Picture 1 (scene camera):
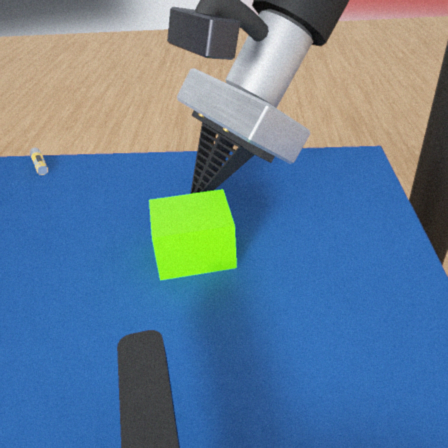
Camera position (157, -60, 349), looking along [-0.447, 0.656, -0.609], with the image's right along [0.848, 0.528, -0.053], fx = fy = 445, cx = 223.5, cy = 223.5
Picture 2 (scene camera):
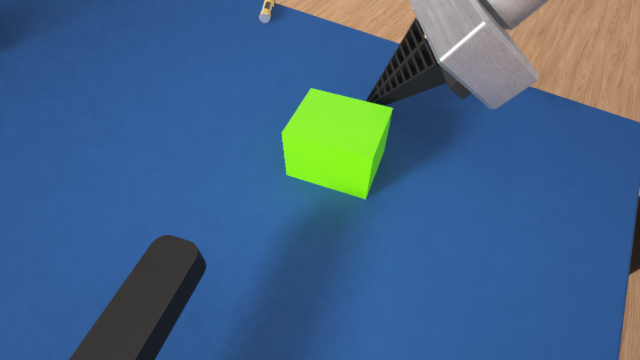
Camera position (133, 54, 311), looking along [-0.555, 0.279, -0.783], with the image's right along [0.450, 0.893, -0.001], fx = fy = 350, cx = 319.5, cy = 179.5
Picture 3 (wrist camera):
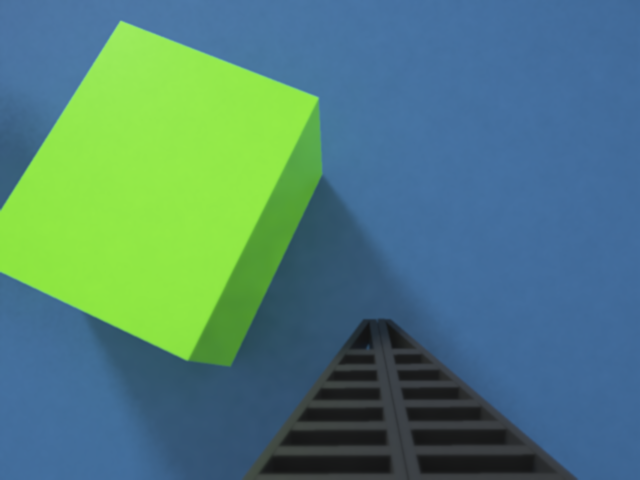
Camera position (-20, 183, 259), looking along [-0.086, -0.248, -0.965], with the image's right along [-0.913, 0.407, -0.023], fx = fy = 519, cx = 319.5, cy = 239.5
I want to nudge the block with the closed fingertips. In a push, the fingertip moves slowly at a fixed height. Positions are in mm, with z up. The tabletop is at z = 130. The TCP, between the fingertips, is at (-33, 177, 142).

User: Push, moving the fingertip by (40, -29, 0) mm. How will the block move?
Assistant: It slides, and turns clockwise by about 35° (seen from above).

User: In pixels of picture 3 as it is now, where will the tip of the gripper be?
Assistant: (166, 285)

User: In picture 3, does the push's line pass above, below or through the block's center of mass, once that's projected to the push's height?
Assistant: Below it

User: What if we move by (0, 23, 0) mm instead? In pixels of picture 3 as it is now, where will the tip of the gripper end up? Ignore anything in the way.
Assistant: (423, 429)
